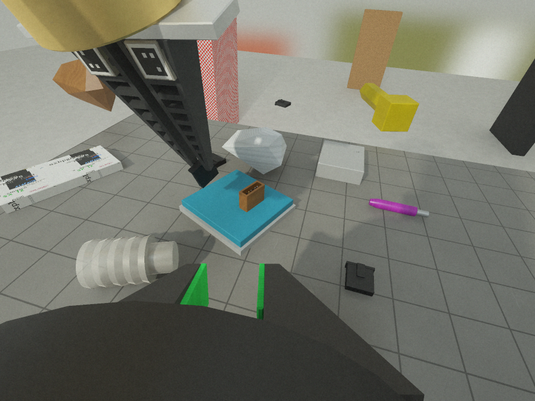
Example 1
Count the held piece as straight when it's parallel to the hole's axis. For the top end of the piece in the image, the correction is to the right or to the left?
right

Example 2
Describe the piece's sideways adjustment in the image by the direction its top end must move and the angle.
Right, 14.0°

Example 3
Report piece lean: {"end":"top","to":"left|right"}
{"end":"top","to":"left"}

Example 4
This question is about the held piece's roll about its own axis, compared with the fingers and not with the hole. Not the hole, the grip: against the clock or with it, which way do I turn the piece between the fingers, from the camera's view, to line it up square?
against

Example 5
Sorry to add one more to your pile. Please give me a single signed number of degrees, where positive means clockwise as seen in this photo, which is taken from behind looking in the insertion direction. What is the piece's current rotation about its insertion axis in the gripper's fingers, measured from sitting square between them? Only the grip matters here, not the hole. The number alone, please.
19.8

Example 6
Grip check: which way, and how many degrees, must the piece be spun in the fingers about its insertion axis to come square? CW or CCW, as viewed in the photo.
CCW 19.8°

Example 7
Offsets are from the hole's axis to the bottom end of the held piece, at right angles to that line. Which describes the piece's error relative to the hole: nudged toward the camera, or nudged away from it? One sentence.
It's nudged away from the camera.

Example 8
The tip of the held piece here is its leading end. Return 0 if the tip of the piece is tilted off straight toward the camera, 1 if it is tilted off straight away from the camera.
1

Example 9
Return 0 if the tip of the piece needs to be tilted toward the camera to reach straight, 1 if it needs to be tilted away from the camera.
0

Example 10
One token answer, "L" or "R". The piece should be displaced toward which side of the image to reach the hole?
R
